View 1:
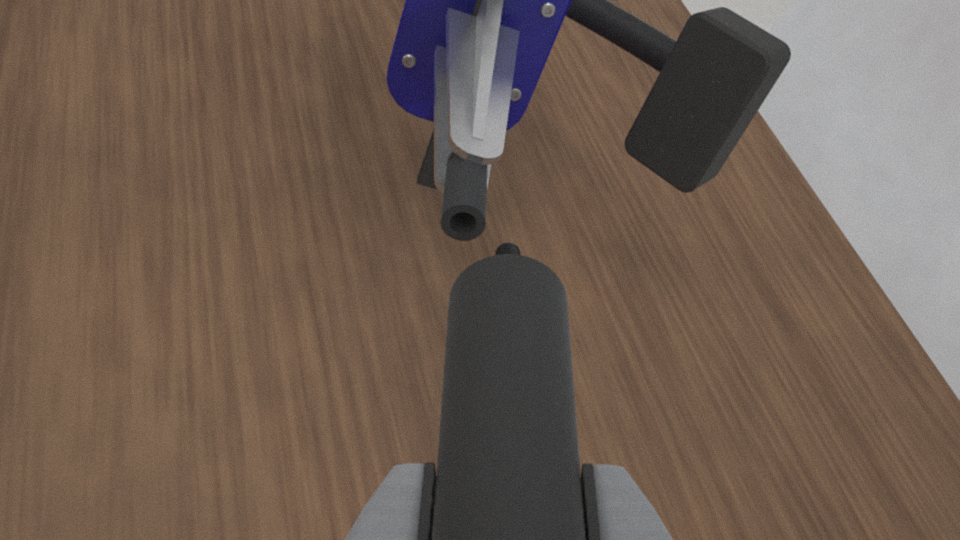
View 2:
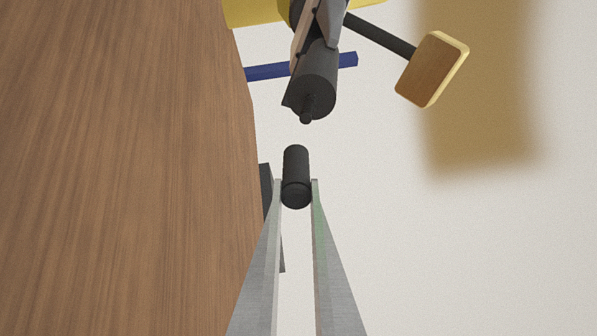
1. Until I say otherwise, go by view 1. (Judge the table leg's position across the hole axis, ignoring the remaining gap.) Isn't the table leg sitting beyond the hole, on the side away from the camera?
No
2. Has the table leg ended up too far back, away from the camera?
No
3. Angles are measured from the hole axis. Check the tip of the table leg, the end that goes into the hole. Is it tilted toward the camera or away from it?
Away from it
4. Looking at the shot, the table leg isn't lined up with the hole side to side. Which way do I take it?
Left
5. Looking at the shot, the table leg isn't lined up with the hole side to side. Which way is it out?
Right
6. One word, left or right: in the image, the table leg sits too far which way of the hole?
right
